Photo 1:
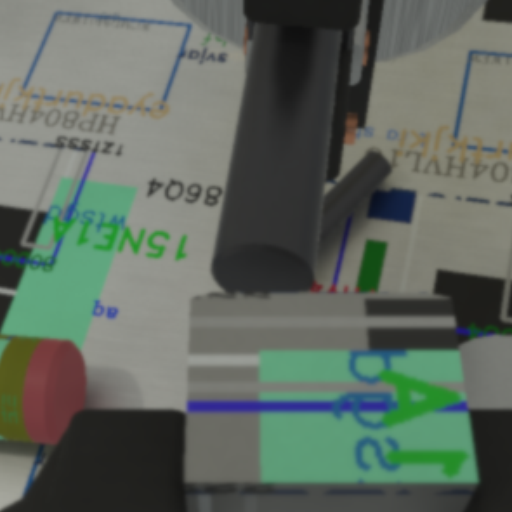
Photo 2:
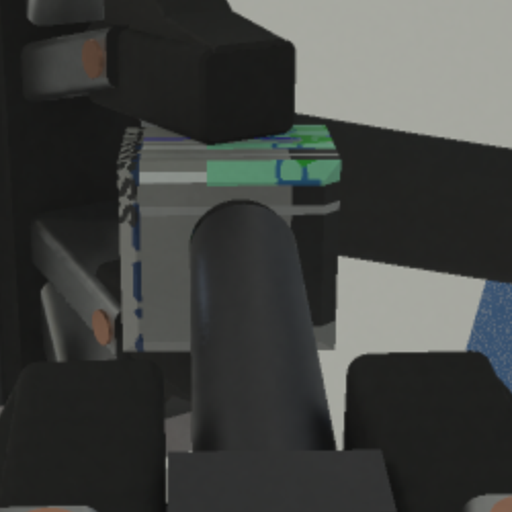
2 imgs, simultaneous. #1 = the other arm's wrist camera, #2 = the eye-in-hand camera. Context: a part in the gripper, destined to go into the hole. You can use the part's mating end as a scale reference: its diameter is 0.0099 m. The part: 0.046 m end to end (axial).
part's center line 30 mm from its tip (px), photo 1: [293, 59]
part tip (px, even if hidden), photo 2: [243, 250]
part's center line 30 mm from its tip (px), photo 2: [263, 443]
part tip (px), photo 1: [261, 279]
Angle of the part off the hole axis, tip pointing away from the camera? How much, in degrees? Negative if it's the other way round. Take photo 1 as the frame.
-1.1
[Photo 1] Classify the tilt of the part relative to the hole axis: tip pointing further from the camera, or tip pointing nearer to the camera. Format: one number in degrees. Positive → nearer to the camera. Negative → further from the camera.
+1.1
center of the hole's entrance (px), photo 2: [239, 248]
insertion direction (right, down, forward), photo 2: [0.03, -0.30, 0.95]
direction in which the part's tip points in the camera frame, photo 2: [0.01, -0.43, 0.90]
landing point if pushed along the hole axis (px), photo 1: [263, 355]
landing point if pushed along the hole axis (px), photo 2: [240, 223]
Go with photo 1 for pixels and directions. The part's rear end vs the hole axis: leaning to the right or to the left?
right
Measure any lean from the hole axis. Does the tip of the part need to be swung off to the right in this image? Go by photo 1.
Yes.
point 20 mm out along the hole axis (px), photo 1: [285, 182]
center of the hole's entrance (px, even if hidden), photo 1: [291, 355]
